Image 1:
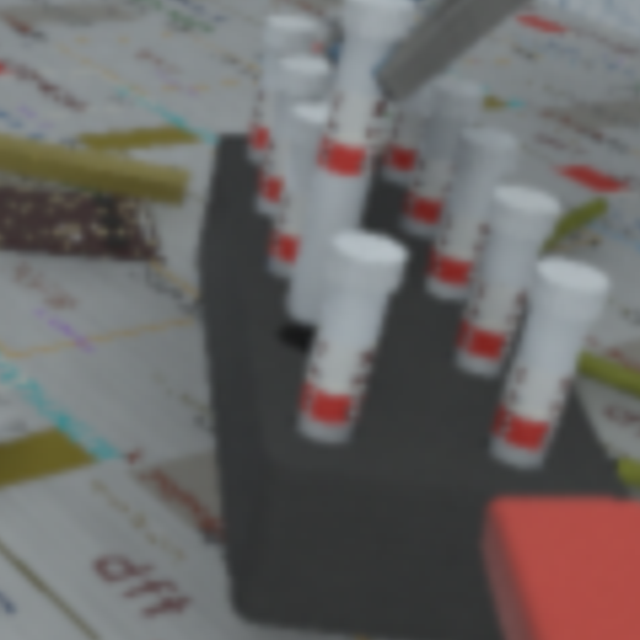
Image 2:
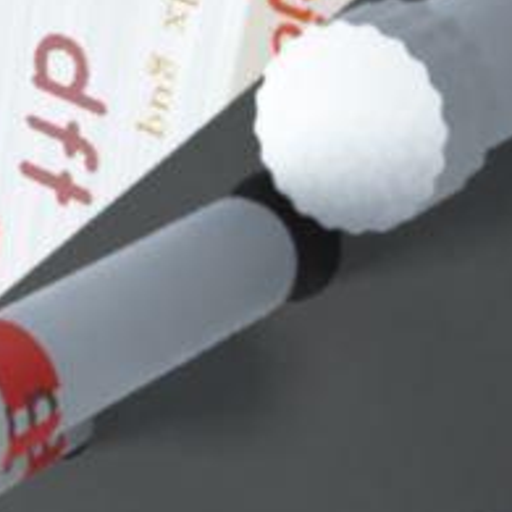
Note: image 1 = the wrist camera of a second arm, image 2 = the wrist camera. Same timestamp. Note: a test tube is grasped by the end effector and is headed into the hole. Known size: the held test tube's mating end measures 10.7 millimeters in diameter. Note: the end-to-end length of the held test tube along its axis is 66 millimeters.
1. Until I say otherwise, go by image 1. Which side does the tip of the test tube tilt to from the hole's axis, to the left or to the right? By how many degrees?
0 degrees
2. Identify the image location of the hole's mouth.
[305, 338]
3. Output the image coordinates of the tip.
[310, 313]
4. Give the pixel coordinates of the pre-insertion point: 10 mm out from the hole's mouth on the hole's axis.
[315, 295]
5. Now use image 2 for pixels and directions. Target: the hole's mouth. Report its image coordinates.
[280, 236]
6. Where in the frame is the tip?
[248, 253]
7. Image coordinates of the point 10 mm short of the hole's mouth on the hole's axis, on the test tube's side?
[216, 272]
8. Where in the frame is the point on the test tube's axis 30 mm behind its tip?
[29, 372]
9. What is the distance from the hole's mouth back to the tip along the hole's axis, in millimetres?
5.6 mm
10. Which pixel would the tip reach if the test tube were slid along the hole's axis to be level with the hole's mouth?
[283, 234]
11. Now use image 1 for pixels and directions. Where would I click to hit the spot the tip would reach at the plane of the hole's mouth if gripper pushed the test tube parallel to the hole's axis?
[305, 337]
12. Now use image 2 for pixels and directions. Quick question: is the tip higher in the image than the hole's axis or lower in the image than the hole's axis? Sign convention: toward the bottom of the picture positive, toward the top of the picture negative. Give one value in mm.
0.0
